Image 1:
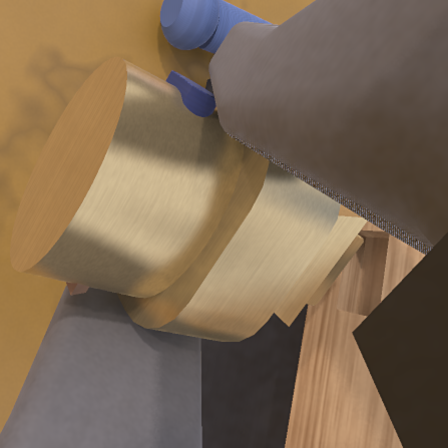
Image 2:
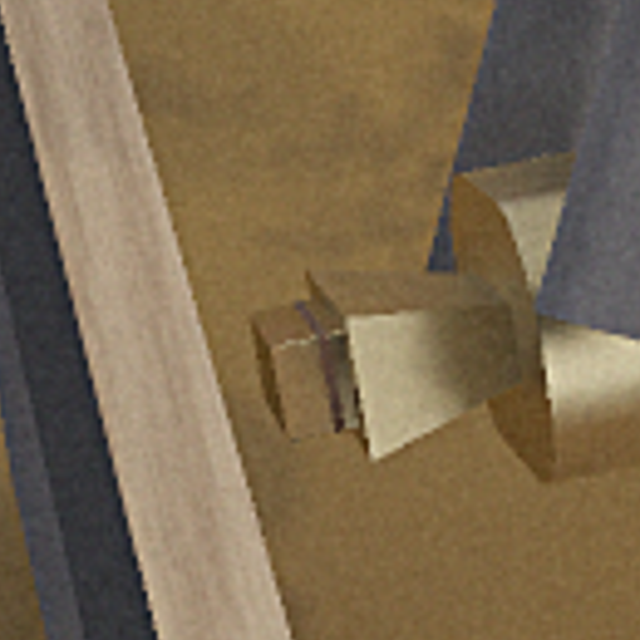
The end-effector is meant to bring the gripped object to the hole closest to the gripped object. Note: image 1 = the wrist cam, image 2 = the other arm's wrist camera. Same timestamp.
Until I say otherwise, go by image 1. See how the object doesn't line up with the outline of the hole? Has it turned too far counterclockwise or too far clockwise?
clockwise

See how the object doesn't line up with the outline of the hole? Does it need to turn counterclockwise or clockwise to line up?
counterclockwise

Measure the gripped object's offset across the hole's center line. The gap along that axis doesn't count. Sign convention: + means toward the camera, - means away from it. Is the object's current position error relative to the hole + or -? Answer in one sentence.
The error is -.

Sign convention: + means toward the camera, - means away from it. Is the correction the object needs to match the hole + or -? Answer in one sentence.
The correction is +.

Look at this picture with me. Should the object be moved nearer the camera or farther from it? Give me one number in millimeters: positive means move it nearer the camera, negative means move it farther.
+2.9 mm

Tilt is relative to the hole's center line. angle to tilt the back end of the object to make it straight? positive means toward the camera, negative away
-2.1°

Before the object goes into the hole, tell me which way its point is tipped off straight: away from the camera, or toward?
Away

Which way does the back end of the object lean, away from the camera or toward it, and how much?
Toward the camera, 2.1 degrees.

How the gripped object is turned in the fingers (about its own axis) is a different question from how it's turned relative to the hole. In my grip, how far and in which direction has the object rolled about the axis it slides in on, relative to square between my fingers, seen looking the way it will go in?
6.2° counterclockwise

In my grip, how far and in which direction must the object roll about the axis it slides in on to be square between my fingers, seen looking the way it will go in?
6.2° clockwise
